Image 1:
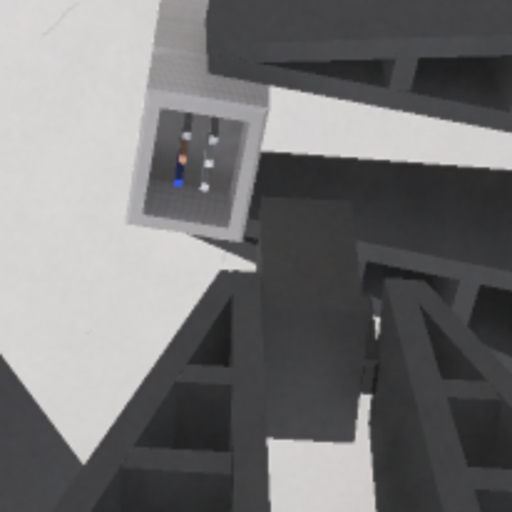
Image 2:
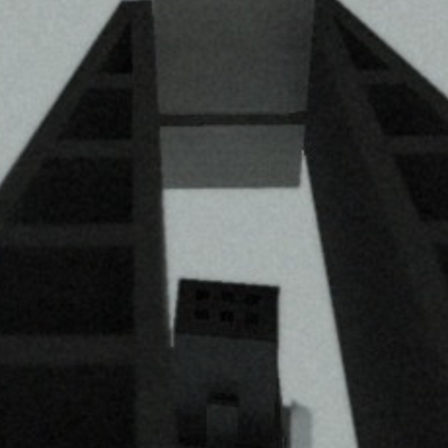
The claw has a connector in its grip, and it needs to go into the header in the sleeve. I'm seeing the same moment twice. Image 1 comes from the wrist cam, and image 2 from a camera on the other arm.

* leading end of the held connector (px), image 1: [301, 251]
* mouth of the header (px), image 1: [195, 169]
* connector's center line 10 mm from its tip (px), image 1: [304, 315]
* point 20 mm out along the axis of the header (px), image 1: [186, 285]
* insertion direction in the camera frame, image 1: [0.08, -0.48, 0.87]
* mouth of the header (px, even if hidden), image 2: [223, 154]
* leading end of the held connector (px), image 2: [227, 306]
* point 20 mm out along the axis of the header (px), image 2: [218, 293]
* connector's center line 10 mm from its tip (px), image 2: [224, 374]
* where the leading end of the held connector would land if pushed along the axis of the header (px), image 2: [230, 220]
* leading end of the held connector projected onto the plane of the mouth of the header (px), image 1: [297, 185]

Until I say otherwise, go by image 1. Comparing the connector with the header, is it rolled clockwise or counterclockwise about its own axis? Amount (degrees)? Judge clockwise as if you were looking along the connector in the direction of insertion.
counterclockwise, 7 degrees

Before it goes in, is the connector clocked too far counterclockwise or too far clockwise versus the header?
counterclockwise

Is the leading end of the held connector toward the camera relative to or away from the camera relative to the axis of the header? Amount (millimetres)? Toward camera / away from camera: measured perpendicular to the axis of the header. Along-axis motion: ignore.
away, 2 mm

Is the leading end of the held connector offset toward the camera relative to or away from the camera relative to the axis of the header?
away

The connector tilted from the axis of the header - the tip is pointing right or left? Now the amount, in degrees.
0 degrees

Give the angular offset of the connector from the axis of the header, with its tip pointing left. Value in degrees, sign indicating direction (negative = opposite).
0

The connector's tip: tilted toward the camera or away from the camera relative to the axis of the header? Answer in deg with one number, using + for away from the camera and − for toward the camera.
0
